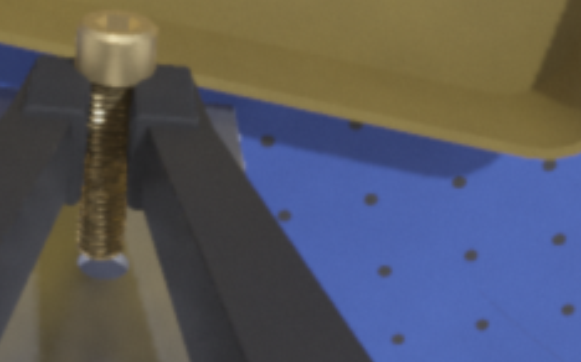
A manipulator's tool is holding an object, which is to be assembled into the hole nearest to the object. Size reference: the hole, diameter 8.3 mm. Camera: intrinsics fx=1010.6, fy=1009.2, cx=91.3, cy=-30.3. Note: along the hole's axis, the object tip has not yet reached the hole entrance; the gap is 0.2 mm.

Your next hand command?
Move the object 0.8 mm to the right and 3.8 mm nearer to the camera. Then slide it straight in.
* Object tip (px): (100, 247)
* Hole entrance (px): (103, 263)
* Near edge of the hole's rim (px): (102, 279)
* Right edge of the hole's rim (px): (129, 265)
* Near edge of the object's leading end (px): (98, 261)
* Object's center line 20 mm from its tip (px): (108, 139)
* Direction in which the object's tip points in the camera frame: [-0.07, 0.95, 0.31]
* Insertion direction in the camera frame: [-0.06, 0.94, 0.33]
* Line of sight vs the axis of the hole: 54 degrees
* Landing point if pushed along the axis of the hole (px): (99, 249)
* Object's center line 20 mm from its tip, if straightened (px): (108, 140)
